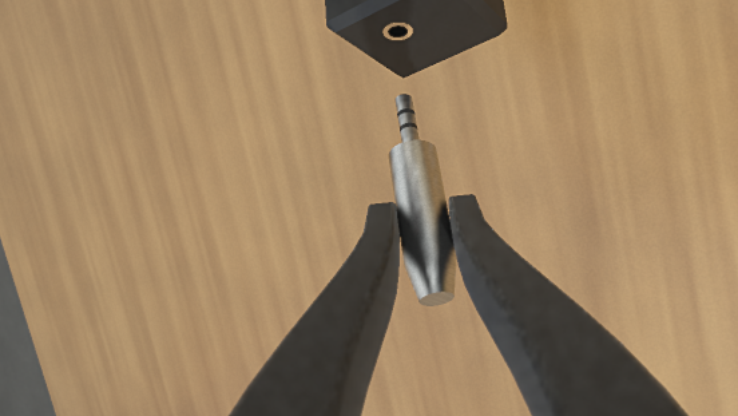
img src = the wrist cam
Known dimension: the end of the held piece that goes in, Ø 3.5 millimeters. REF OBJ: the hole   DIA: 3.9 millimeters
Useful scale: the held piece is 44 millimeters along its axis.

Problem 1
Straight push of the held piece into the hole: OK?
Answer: No. Tilt the held piece's back end 3° left and 8° away from the camera, pivoting on its tip. Move the held piece 10.0 mm towards the camera. Then guide it straight in.
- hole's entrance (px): x=397, y=31
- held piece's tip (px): x=403, y=97
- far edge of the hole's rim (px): x=398, y=37
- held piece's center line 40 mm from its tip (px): x=432, y=275
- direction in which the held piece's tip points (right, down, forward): [-0.18, -0.86, 0.47]
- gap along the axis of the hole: 8.9 mm
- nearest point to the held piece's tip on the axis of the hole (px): x=401, y=70
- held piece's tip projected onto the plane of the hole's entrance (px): x=399, y=60
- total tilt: 9°
